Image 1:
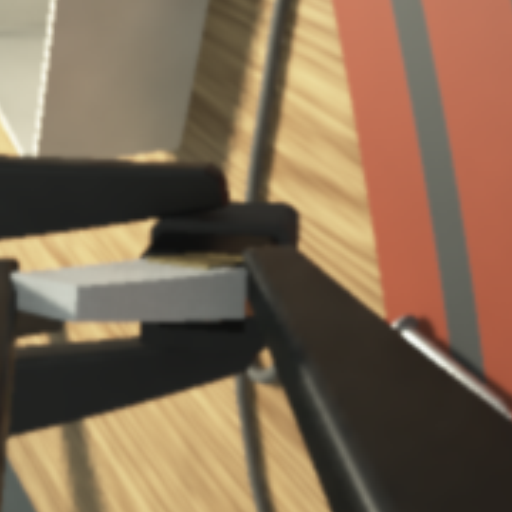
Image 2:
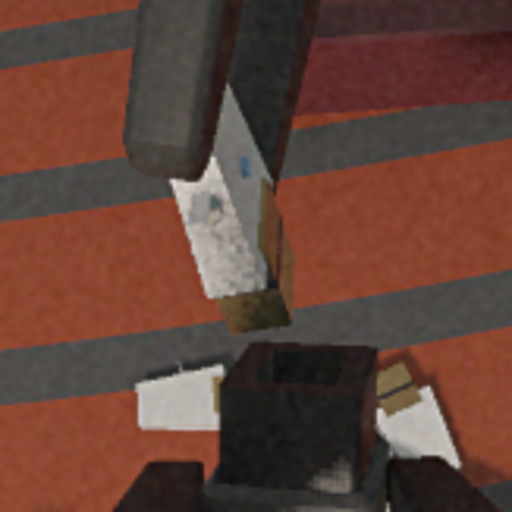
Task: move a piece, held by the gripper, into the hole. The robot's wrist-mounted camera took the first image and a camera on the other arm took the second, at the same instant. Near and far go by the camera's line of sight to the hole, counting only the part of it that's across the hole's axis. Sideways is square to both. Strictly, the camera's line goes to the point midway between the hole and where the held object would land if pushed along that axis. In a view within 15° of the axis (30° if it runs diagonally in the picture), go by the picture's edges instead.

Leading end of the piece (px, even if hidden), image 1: (242, 282)
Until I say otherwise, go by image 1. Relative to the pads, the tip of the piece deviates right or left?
Right
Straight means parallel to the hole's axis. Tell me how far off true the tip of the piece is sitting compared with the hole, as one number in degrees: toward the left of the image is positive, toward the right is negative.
-34°
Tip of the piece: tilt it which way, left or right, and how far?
34° to the left
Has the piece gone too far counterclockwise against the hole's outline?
Yes
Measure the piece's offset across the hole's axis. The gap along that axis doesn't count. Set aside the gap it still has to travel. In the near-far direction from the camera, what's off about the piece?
It's too near the camera.
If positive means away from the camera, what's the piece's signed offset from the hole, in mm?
-7 mm
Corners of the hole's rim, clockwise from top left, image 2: (273, 349), (349, 353), (335, 385), (252, 380)
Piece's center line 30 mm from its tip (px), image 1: (50, 296)
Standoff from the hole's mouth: 6 mm
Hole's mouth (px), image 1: (202, 302)
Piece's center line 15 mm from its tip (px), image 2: (223, 189)
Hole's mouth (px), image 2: (303, 366)
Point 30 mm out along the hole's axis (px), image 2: (306, 64)
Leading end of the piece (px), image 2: (264, 297)
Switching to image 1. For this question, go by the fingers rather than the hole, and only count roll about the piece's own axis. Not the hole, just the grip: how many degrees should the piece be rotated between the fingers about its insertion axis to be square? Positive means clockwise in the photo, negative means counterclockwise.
-7°
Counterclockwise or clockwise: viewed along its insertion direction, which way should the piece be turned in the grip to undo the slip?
It should be turned counterclockwise in the grip.
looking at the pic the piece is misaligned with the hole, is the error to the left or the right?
to the right
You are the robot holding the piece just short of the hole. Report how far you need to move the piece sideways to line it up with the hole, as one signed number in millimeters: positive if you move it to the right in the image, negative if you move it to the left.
-3 mm
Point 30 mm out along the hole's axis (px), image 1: (144, 394)
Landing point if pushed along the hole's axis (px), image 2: (263, 347)
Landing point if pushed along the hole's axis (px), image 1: (249, 268)
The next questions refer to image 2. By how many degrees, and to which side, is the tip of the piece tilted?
15° to the right
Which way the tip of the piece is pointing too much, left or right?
It points too much to the right.
